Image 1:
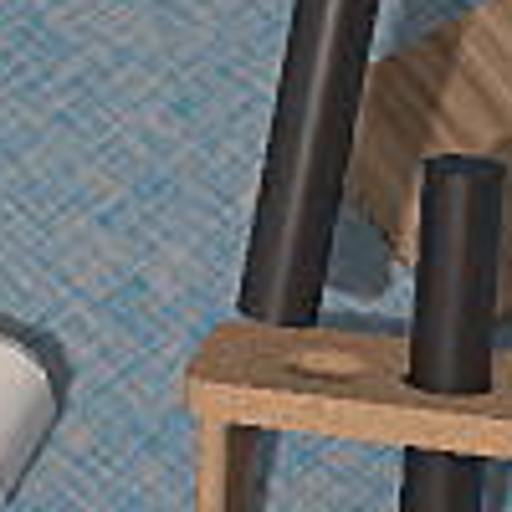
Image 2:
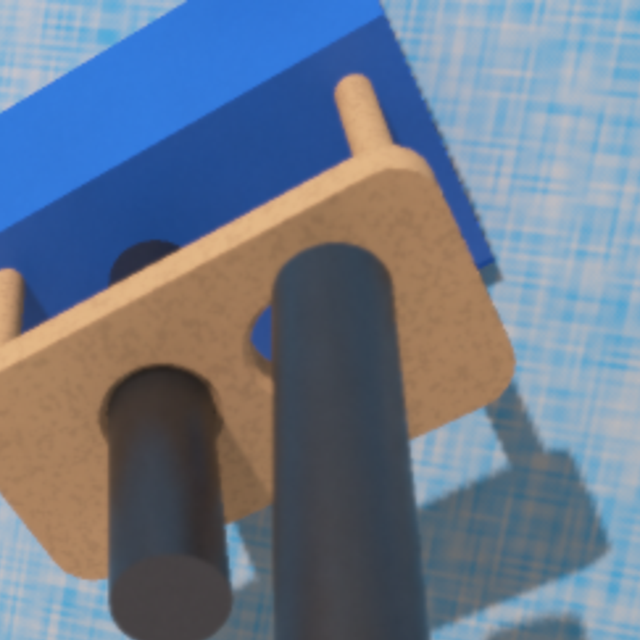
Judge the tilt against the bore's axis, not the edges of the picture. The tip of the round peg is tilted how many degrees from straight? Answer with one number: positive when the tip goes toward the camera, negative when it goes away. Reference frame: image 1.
+2°
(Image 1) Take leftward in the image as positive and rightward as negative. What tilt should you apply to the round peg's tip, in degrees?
-7°
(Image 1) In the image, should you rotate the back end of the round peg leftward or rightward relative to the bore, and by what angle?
Leftward, 7°
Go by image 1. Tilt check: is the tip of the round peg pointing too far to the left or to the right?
left
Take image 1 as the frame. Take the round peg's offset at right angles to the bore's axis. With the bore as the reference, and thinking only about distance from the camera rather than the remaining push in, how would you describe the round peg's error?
Closer to the camera than the target
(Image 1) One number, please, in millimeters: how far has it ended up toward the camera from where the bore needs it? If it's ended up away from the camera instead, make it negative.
+9.2 mm
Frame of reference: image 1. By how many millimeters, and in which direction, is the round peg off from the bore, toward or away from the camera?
9.2 mm toward the camera
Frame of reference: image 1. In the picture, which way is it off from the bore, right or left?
left
